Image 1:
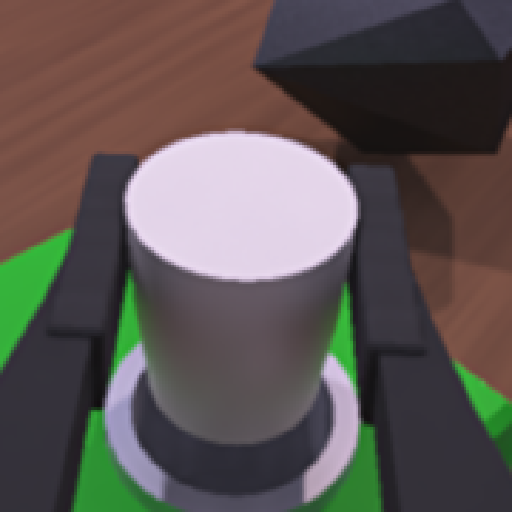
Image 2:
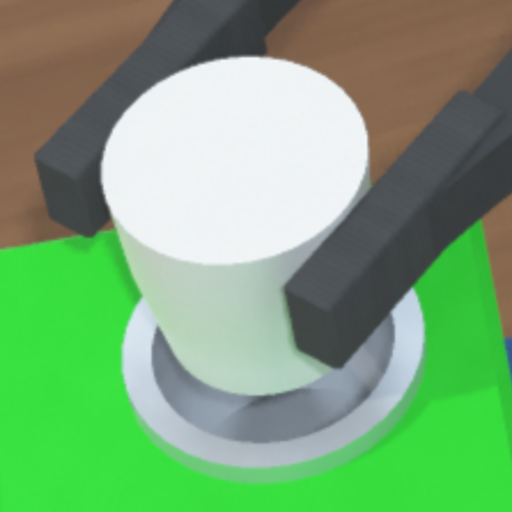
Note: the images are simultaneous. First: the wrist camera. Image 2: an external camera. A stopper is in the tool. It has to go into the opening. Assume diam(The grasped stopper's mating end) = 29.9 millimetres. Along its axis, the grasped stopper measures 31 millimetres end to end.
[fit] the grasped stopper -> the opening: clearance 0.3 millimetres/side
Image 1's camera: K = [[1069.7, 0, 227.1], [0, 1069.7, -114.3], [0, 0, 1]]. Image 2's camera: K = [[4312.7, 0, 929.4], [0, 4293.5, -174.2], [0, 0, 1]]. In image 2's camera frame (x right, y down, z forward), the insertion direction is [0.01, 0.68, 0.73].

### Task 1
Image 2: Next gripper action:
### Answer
It's lined up and straight, so guide it straight in.

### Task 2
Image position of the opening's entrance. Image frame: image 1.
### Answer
[232, 405]

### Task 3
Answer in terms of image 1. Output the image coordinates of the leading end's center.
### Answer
[233, 373]

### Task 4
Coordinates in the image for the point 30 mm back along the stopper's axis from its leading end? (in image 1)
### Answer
[241, 205]

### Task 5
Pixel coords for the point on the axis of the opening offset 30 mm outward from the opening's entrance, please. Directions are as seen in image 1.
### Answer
[239, 242]

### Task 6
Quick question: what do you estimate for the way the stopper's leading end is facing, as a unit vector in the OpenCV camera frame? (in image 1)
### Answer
[-0.03, 0.93, 0.36]

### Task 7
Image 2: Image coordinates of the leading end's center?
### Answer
[267, 313]

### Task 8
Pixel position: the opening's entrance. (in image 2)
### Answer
[273, 342]

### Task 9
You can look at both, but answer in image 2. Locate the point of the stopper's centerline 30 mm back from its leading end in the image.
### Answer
[236, 164]

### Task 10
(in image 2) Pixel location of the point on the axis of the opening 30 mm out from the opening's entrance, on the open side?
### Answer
[243, 196]

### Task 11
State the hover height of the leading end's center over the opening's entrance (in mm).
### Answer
6.2 mm

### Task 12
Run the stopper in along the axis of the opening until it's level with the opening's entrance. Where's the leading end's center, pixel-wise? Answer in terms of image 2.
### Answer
[273, 343]

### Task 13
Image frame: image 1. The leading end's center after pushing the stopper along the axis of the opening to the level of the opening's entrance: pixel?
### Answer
[232, 404]
